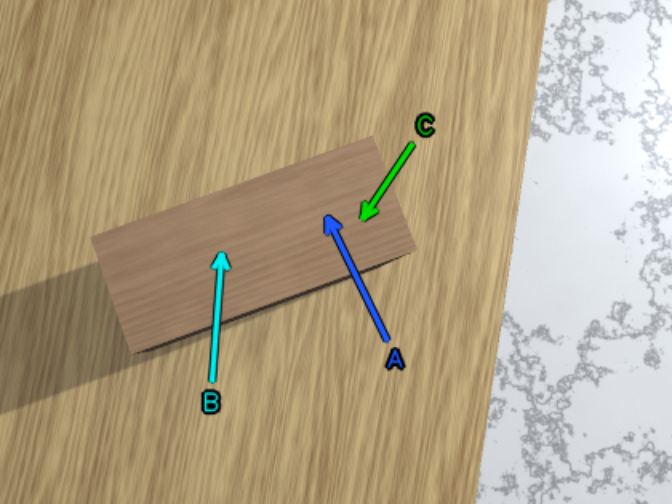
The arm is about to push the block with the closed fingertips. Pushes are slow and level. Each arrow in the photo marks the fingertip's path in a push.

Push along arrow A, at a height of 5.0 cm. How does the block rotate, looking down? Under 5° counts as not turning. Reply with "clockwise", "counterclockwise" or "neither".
counterclockwise

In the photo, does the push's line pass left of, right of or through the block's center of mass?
Right of it

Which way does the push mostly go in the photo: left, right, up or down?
up

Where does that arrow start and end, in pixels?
From (386, 339) to (327, 218)
